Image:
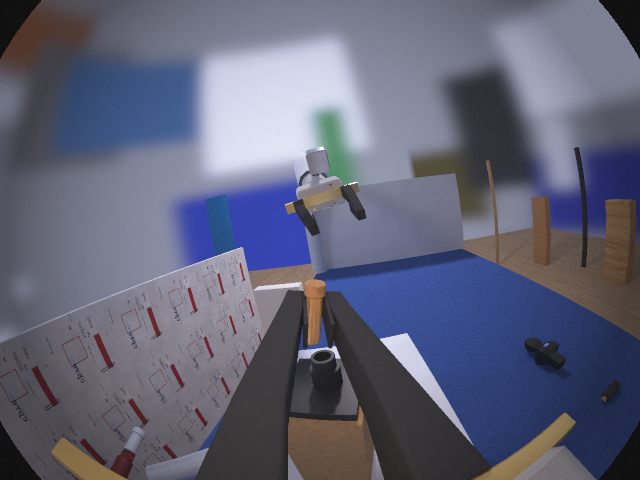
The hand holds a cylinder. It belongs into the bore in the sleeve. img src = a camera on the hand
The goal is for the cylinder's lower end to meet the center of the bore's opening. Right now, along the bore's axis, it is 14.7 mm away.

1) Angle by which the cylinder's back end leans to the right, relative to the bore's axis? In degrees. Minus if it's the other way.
12

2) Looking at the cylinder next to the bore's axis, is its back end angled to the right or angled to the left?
right

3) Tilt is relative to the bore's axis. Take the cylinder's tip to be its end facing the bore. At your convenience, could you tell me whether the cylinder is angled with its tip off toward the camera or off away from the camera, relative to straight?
Away

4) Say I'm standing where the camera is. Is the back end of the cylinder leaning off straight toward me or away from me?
Toward

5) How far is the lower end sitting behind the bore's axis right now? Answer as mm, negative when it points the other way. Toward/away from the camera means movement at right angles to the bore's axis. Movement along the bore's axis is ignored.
-7

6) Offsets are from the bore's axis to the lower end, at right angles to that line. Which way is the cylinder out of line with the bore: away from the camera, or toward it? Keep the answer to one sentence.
It is out of line toward the camera.
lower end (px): [312, 344]
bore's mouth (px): [322, 356]
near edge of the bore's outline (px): [323, 360]
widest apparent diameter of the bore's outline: 17 px
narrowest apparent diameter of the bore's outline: 9 px
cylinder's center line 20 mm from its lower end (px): [313, 312]
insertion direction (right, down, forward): [0.17, 0.98, 0.11]
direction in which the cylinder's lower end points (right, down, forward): [-0.06, 0.98, 0.17]
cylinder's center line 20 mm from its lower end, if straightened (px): [305, 312]
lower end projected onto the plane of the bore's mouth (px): [316, 364]
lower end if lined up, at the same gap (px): [318, 336]
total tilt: 13°
